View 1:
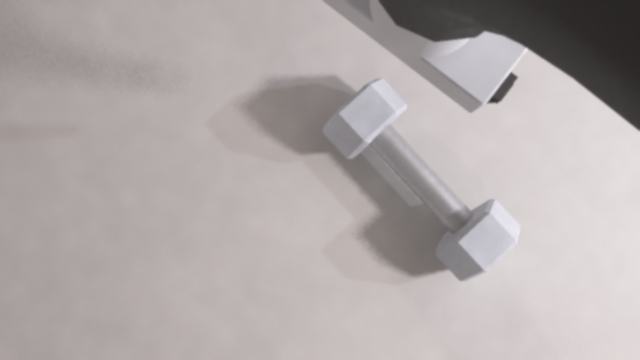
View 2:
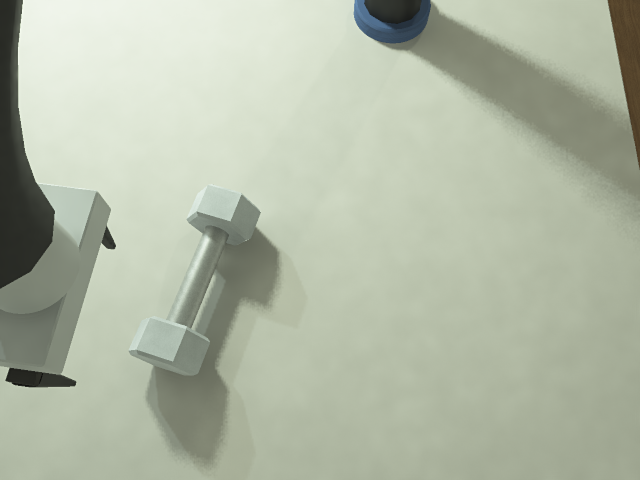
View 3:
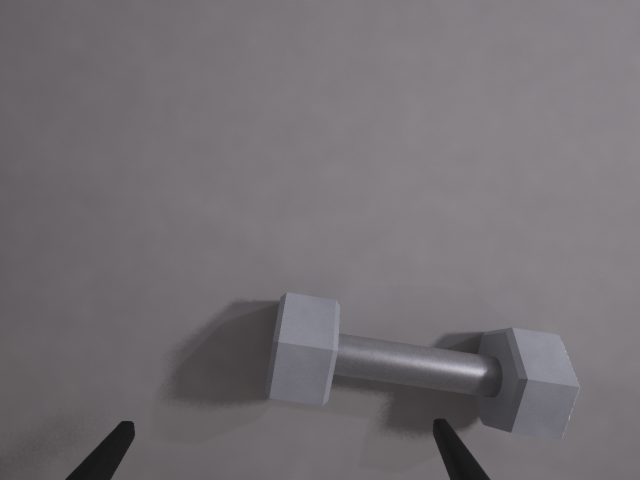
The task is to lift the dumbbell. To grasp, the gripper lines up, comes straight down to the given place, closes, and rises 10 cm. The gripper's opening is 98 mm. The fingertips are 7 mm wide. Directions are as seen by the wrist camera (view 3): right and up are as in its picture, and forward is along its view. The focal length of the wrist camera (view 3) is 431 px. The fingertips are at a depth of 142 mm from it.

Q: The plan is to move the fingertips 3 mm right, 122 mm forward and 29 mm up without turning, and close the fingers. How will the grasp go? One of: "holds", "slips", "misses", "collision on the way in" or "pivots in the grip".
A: slips

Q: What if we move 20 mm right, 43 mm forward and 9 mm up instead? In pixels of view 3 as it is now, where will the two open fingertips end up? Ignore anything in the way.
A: (224, 363) and (452, 361)

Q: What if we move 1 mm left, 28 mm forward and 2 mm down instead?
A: (162, 402) and (412, 400)

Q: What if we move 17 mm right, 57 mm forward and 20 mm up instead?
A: (225, 331) and (437, 330)
